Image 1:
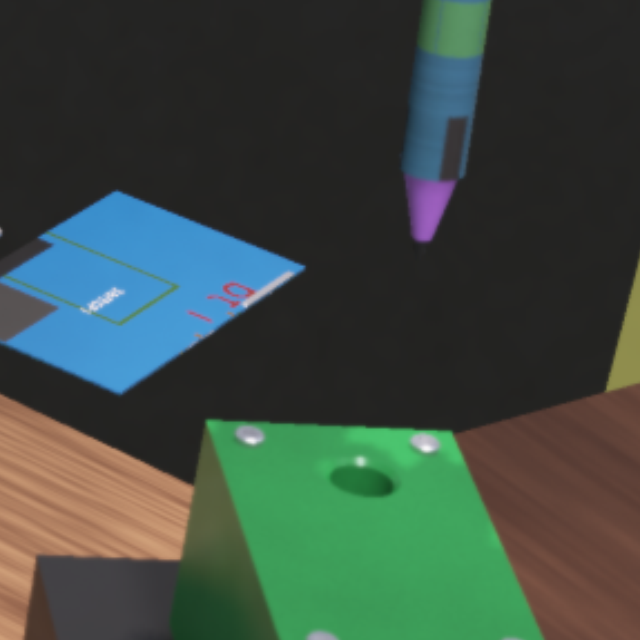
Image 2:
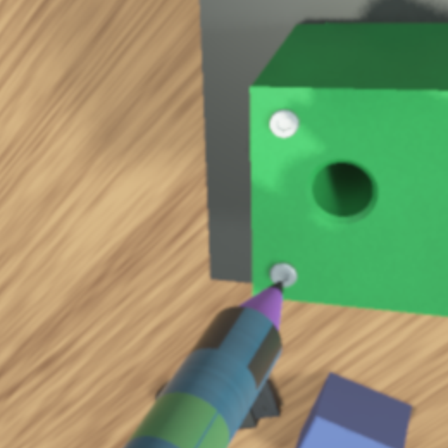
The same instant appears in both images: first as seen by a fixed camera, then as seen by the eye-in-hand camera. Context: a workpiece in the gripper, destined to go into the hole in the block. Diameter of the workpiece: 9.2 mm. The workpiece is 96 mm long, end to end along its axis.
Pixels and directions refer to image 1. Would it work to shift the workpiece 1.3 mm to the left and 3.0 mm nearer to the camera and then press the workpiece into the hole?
No. Swing the workpiece's tail end 4° to the right and 5° nearer to the camera, pivoting on its leading end. Then make that move, and guide it straight in.
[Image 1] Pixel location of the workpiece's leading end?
(418, 259)
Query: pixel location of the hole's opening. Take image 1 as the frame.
(362, 476)
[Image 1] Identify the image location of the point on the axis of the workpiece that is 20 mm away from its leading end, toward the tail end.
(438, 126)
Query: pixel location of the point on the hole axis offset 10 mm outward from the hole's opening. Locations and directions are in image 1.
(375, 418)
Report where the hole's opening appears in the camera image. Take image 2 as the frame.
(341, 192)
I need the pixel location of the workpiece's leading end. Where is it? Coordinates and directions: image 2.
(280, 283)
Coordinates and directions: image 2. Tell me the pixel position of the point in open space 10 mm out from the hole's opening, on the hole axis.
(330, 218)
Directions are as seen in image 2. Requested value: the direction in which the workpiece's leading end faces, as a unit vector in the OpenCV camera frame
[0.47, -0.51, 0.72]
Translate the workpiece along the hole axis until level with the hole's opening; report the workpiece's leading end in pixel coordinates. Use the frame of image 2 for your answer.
(326, 178)
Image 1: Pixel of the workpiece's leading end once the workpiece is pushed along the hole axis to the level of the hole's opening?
(373, 468)
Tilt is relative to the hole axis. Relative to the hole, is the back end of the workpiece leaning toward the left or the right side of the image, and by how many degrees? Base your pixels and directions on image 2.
Toward the left side, 5 degrees
